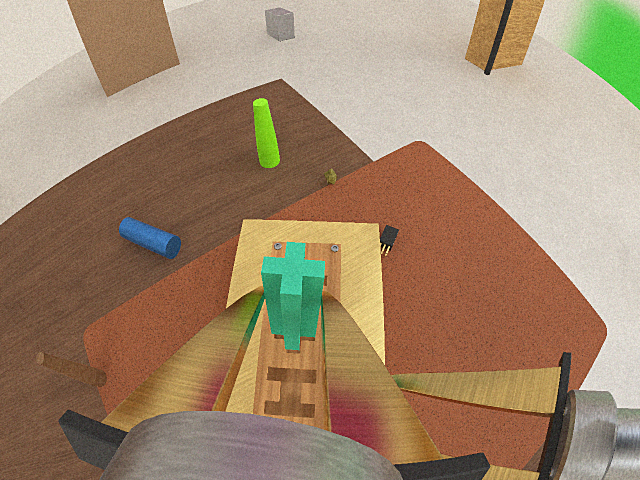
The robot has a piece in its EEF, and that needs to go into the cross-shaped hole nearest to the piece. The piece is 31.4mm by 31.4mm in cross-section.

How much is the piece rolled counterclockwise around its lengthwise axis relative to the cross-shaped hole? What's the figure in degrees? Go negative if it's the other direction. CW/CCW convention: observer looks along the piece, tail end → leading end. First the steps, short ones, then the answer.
Across its leading end, its midline runs from (272, 327) to (315, 331)
Matched to the cross-shaped hole, that would run from (272, 327) to (315, 331)
So it's rolled about 0°
Final answer: 0

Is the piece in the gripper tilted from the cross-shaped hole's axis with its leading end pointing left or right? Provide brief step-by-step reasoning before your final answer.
Leading end at (293, 329)
50 mm back along its center line: (293, 296)
If it were straight, that would be at (286, 306)
The difference has a component of 6.2 px right
At about 1.73 px/mm, that's 6.2 / 1.73 = 3.6 mm
Its tail end leans asin(3.6 / 50) = 4° that way, so its leading end points left
Final answer: Left

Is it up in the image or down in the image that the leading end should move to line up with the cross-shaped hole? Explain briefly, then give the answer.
Leading end at (293, 329), cross-shaped hole at (294, 333)
Gap along the axis ≈ 20.5 mm
Pushed straight in, it lands at (296, 336)
Its miss has a component of 2.9 px down in the image
Scale that way ≈ 1.22 px/mm
Offset = 2.9 / 1.22 = 2.4 mm
Final answer: Up

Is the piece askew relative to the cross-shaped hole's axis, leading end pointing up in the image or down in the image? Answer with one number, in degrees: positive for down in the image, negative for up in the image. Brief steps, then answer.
Leading end at (293, 329)
50 mm back along its center line: (293, 296)
If it were straight, that would be at (286, 306)
The difference has a component of 10.5 px up in the image
At about 1.62 px/mm, that's 10.5 / 1.62 = 6.5 mm
Its tail end leans asin(6.5 / 50) = 7° that way, so its leading end points down in the image
Final answer: 7
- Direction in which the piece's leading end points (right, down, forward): [-0.07, 0.63, 0.77]
